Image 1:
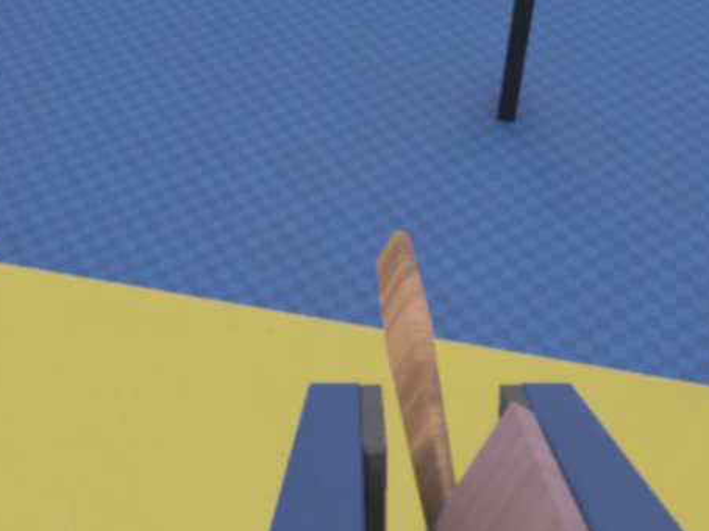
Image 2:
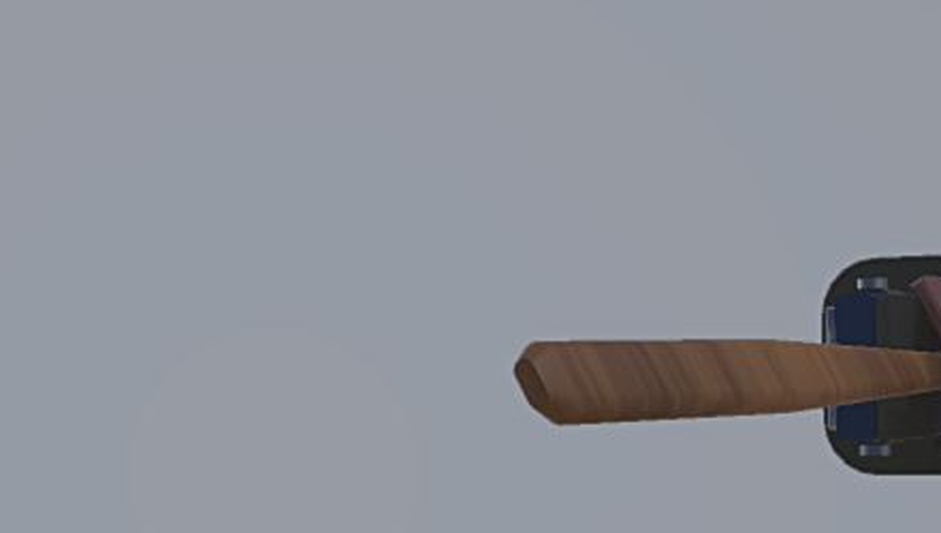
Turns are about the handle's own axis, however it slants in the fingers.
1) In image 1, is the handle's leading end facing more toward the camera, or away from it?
away
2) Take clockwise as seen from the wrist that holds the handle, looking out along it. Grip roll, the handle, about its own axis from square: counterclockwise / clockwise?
clockwise
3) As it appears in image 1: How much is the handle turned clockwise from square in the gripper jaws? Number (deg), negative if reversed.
29.7
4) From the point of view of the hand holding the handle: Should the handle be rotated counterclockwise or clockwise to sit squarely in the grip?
counterclockwise
